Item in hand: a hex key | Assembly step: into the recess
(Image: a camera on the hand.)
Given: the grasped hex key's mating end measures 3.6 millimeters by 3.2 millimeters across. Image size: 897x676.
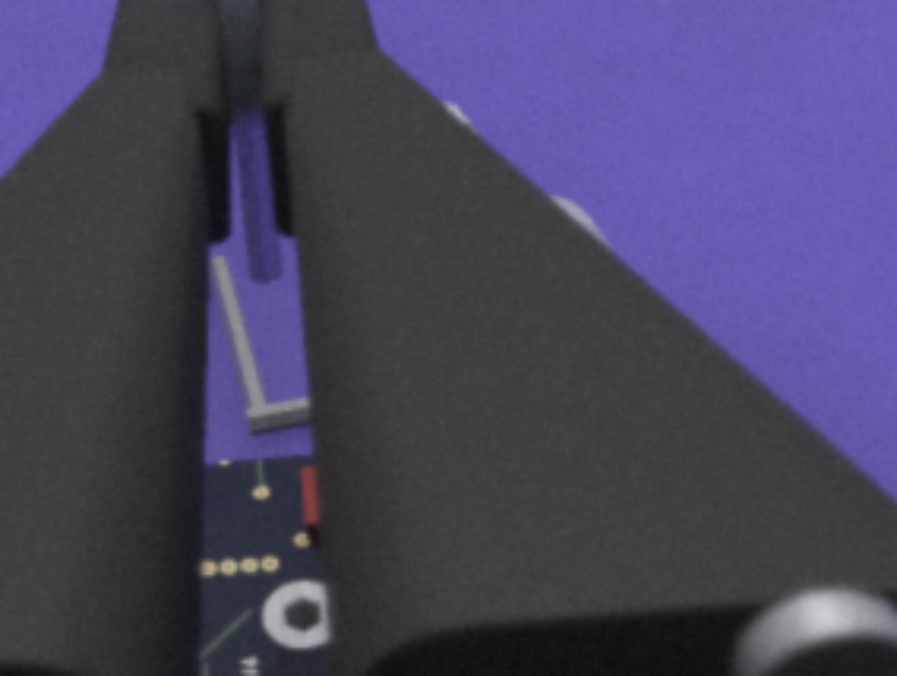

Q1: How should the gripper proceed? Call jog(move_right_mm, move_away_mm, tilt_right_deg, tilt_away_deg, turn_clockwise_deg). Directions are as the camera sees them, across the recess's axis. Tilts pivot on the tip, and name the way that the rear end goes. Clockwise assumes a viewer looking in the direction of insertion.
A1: jog(0.1, 0.0, 0, 0, 0)

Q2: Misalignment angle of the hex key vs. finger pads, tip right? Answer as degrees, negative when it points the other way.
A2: 0

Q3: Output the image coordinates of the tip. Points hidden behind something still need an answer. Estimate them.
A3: (266, 274)

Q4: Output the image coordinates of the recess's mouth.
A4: (302, 613)

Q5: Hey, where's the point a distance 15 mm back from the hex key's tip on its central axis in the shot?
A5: (252, 133)

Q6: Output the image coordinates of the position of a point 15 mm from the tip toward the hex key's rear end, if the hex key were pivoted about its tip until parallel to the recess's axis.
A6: (252, 133)

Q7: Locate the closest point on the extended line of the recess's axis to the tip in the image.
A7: (267, 274)

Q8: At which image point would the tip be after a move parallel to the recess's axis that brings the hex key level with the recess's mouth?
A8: (301, 613)

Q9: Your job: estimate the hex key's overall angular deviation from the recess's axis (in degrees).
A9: 0 degrees

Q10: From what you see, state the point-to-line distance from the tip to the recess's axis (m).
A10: 0.0001 m
